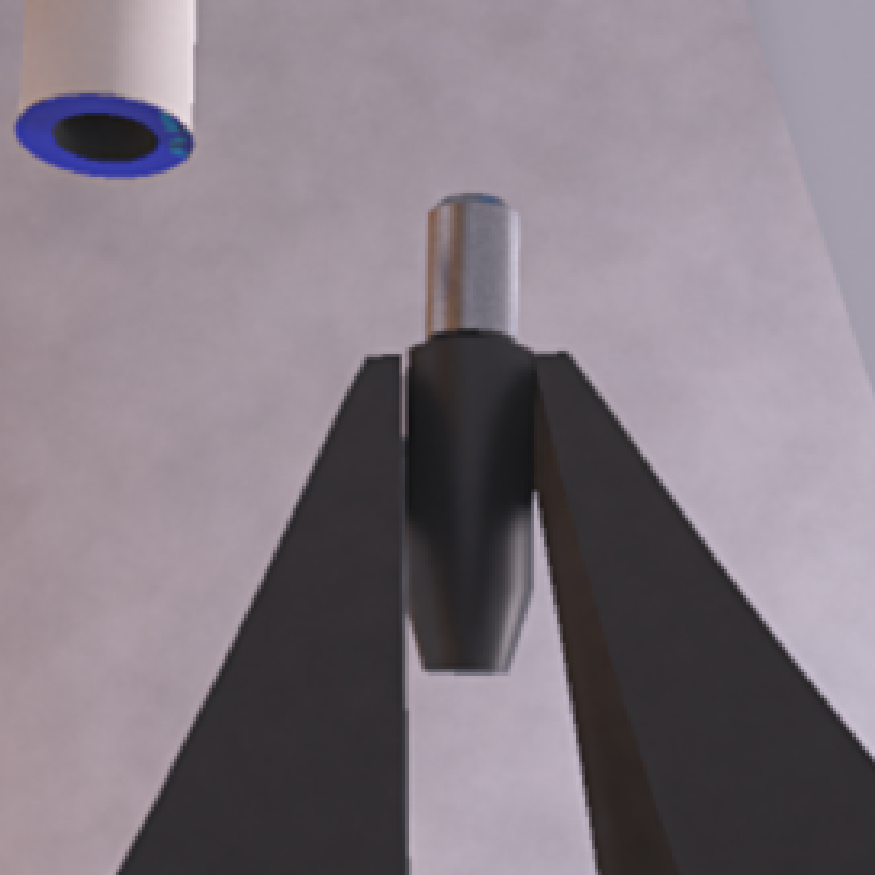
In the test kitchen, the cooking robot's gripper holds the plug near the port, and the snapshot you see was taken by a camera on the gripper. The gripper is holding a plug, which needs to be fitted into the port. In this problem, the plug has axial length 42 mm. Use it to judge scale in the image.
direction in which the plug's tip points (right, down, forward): [0.01, -0.99, 0.16]
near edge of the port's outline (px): (99, 112)
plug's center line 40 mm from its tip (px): (466, 644)
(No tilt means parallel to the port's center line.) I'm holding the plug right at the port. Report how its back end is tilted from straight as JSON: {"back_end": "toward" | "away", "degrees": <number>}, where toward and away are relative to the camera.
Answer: {"back_end": "away", "degrees": 7}
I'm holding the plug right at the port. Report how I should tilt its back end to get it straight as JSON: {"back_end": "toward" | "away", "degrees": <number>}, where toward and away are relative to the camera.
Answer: {"back_end": "toward", "degrees": 7}
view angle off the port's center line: 62 deg
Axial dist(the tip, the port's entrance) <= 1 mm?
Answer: yes
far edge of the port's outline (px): (110, 162)
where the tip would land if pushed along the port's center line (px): (473, 198)
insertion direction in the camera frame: [-0.03, -0.96, 0.27]
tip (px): (473, 204)
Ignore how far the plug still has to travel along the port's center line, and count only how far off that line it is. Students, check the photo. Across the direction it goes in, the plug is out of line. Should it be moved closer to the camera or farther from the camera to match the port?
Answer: Closer
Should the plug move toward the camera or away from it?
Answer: toward
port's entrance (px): (105, 137)
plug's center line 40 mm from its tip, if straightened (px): (483, 636)
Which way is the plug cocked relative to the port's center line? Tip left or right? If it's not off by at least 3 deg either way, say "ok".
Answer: ok
